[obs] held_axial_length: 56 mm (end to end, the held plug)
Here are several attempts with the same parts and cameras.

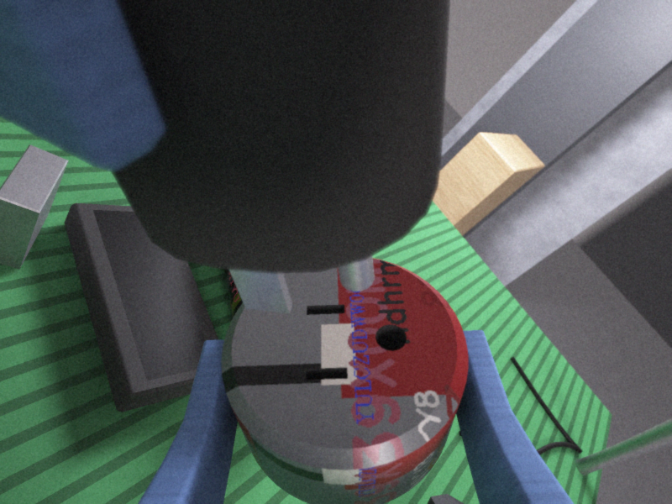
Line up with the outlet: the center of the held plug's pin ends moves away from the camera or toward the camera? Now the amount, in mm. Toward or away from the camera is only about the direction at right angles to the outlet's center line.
Away, 0.2 mm

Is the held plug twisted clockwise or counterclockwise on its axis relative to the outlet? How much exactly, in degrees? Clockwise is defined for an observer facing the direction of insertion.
Clockwise, 14°

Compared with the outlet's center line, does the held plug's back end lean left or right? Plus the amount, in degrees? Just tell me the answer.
Left, 5°

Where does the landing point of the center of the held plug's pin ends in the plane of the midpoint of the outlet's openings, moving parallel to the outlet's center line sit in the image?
(323, 341)

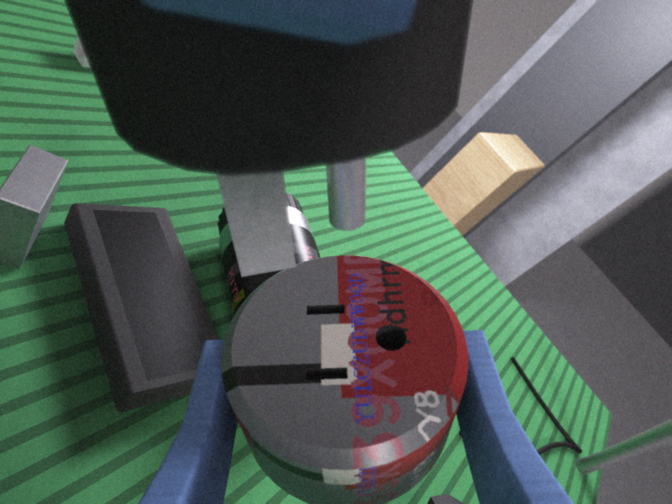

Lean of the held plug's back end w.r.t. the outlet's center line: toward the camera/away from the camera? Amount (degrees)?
Away, 4°

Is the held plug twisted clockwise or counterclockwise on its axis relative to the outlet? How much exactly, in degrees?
Counterclockwise, 11°

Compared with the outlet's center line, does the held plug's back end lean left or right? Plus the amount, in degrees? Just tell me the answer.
0°

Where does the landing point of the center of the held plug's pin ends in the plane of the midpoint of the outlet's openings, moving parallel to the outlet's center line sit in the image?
(316, 340)

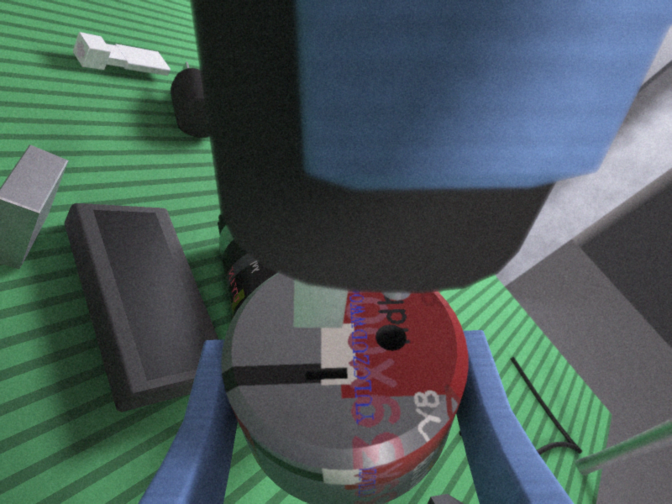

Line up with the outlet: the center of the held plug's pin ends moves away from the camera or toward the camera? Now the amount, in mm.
Away, 1.8 mm

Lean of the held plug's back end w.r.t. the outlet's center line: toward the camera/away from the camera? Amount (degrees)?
Toward, 1°

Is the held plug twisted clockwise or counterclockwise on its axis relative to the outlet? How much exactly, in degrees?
0°

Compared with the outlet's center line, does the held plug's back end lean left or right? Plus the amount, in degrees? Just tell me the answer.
Right, 6°

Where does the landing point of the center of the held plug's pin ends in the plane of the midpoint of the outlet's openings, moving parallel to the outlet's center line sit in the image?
(354, 347)

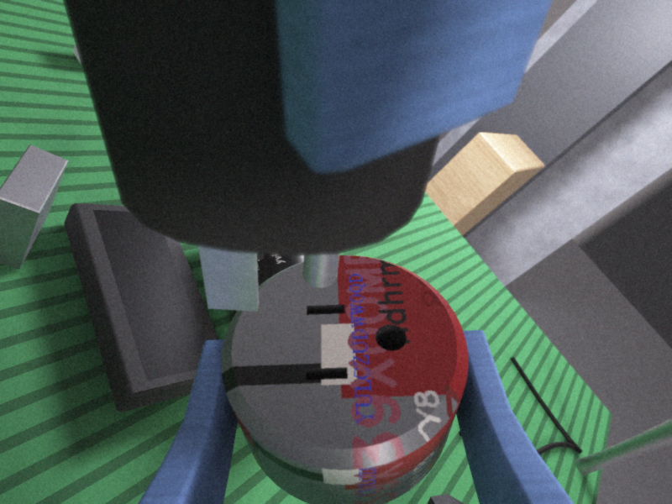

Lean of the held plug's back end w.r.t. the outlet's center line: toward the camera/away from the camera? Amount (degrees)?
Away, 2°

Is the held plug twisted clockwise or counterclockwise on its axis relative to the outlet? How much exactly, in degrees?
Clockwise, 2°

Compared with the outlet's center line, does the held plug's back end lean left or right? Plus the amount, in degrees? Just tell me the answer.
Right, 7°

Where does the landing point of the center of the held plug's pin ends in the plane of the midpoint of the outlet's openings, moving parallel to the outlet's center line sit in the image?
(290, 342)

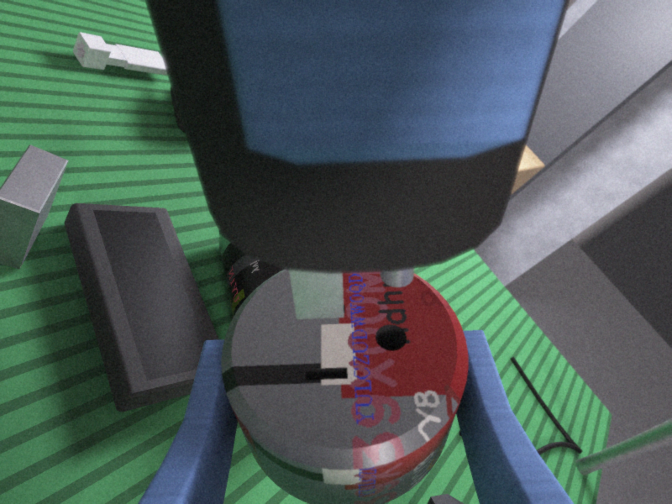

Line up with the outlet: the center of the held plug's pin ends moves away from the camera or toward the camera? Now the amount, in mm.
0.0 mm

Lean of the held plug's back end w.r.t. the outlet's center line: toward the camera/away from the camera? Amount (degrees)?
0°

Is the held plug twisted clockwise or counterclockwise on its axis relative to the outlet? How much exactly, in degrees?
0°

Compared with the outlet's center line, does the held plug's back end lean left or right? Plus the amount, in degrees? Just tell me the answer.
0°

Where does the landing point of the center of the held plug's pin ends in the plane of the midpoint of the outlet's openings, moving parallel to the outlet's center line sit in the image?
(356, 338)

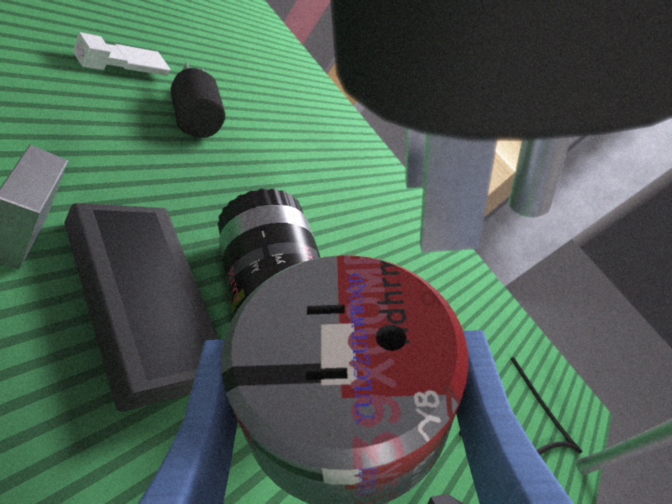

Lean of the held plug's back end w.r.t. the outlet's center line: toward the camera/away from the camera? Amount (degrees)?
Away, 3°

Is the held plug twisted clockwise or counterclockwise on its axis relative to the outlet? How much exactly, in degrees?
0°

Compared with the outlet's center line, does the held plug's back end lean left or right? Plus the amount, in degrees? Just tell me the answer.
Left, 3°

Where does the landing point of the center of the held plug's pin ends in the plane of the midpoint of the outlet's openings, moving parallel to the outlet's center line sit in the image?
(447, 340)

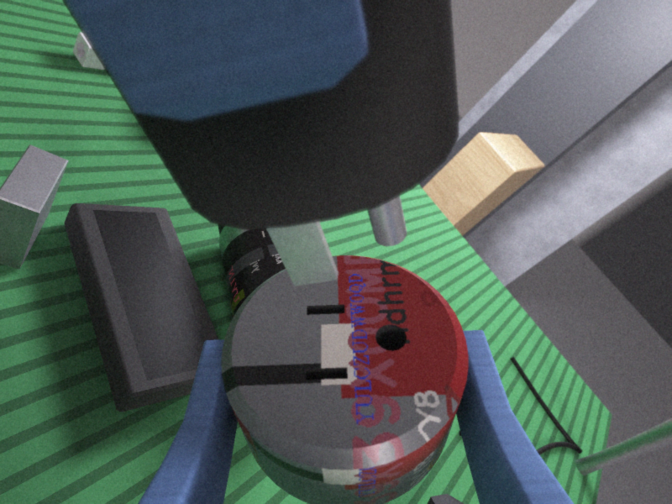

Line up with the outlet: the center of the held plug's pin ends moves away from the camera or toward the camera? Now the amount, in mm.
Toward, 5.1 mm

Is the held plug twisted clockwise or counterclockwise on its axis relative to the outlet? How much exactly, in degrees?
Clockwise, 2°

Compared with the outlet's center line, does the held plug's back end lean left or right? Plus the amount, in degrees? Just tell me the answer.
Left, 12°

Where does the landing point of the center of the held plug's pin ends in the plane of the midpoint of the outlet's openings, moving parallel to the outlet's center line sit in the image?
(352, 314)
